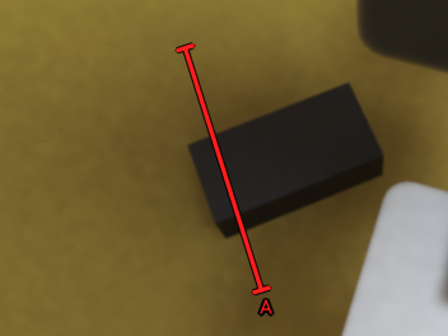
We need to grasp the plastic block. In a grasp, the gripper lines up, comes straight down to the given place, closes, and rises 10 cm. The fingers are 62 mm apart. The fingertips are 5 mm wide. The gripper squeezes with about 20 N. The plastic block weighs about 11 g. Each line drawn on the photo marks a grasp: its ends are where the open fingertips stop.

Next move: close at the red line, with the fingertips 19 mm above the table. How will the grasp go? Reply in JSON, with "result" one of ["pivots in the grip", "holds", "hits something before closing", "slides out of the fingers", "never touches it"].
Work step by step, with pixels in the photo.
Open fingertips: (185, 48) and (261, 290)
Way in: clear.
Between the pads: nothing. They close 5 mm short of it.
Answer: {"result": "never touches it"}
